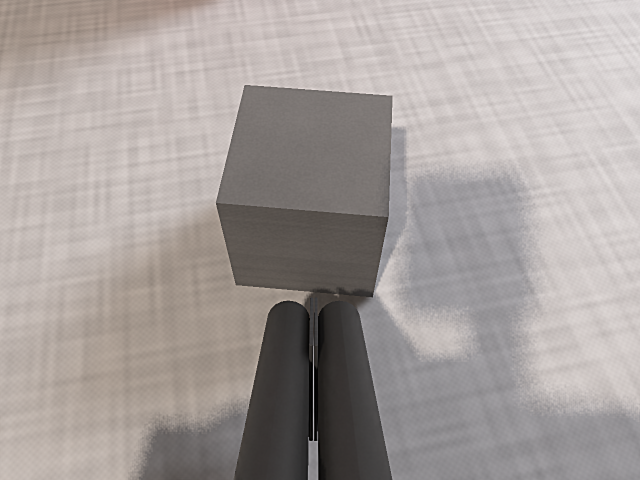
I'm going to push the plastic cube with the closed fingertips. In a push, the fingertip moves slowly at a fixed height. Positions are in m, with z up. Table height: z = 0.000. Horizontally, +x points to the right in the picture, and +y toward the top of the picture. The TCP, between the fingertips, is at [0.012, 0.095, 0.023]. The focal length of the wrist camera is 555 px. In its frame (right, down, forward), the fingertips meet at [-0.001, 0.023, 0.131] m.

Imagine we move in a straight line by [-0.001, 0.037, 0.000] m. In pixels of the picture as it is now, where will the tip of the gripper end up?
[309, 211]

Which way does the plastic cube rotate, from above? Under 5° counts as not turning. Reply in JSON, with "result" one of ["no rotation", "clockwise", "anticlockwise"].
{"result": "no rotation"}

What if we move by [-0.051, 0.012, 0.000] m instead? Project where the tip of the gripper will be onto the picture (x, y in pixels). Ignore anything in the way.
[107, 292]

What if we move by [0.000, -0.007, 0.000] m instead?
[313, 365]
